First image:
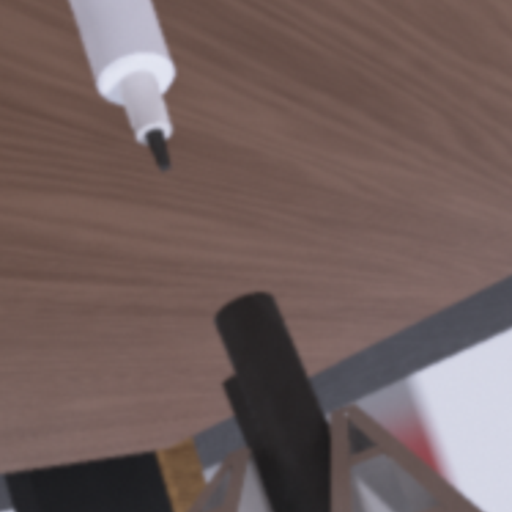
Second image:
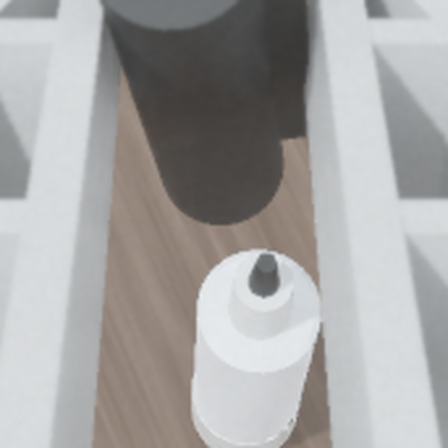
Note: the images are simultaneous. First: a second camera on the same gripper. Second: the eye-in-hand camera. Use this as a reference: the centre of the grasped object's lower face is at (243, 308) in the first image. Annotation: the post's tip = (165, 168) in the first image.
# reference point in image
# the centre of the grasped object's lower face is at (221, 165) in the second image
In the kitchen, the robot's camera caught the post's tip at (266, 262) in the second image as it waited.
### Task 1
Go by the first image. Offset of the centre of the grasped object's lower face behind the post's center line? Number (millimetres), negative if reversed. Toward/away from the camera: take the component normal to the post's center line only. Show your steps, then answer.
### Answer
The first image: leading end at (243, 308), post at (165, 168)
The second image: leading end at (221, 165), post at (266, 262)
Let g be the gap along the axis, d the offset away from the first image's camera, and s the offset to the right in the first image
s ≈ 4.4 mm
In the first image it looks 21.4 mm out along the axis: 0.88 g + 0.47 d - 0.01 s = 21.4
In the second image it looks 6.6 mm out along the axis: 0.3 g + 0.95 d + 0.08 s = 6.6
Solving: g = 25.1 mm, d = -1.3 mm
Answer: -1.3
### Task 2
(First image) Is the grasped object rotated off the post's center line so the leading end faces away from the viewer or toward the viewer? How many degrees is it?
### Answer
away, 5°
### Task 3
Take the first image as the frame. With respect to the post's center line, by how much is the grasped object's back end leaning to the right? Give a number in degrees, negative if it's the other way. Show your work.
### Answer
Leading end at (243, 308)
30 mm back along its center line: (323, 499)
If it were straight, that would be at (310, 506)
The difference has a component of 14.6 px to the right
At about 7.26 px/mm, that's 14.6 / 7.26 = 2.0 mm
Its back end leans asin(2.0 / 30) = 4° that way, so its leading end points to the left
Answer: 4
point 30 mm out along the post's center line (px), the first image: (226, 352)
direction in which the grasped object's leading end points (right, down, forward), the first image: [-0.38, -0.89, 0.24]
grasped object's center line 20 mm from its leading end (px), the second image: (202, 80)
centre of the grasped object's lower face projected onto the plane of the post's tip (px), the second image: (214, 264)
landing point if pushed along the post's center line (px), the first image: (192, 155)
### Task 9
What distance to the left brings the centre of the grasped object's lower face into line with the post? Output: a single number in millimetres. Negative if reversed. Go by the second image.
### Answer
-4.6
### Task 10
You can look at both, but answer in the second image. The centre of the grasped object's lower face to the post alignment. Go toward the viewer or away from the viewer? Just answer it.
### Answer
away
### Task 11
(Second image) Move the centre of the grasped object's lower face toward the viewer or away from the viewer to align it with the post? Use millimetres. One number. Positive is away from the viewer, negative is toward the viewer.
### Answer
0.8
